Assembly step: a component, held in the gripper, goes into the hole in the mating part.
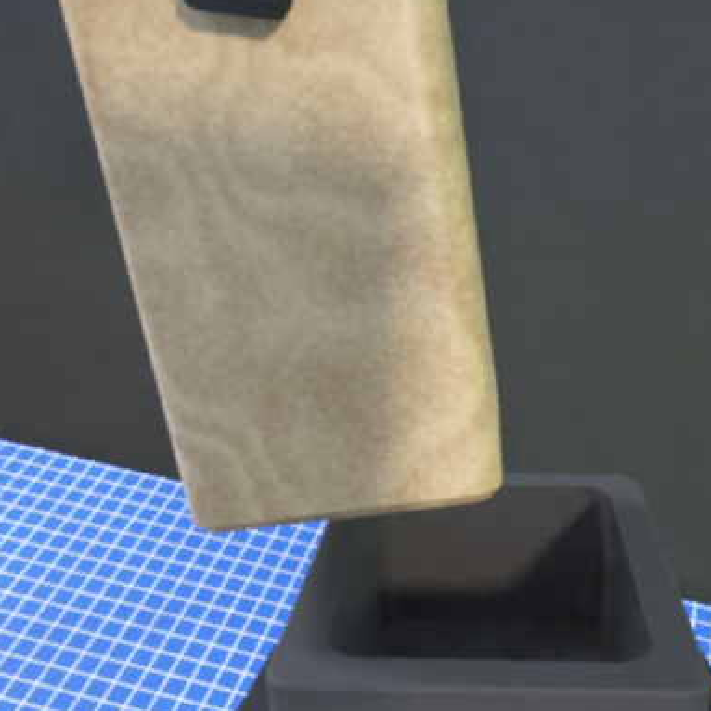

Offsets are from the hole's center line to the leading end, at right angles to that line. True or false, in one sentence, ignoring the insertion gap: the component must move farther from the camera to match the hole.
False, it must not move farther from the camera.
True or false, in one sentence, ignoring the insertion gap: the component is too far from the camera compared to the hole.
True, it is too far from the camera.
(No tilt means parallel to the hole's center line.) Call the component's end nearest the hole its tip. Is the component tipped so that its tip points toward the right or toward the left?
Its tip points toward the right.
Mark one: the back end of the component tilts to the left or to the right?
left
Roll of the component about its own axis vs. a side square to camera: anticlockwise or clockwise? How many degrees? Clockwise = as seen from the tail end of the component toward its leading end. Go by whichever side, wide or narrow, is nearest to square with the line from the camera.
clockwise, 9.4°
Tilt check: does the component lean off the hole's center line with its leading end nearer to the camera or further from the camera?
nearer
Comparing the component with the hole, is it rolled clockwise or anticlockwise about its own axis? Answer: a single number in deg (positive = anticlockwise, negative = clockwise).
1.0
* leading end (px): [370, 458]
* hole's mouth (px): [490, 555]
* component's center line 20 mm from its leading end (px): [334, 257]
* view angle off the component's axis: 74.8°
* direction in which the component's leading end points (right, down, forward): [0.13, 0.93, 0.34]
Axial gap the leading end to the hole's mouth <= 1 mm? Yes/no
no
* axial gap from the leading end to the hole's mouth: 9 mm
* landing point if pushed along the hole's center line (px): [374, 540]
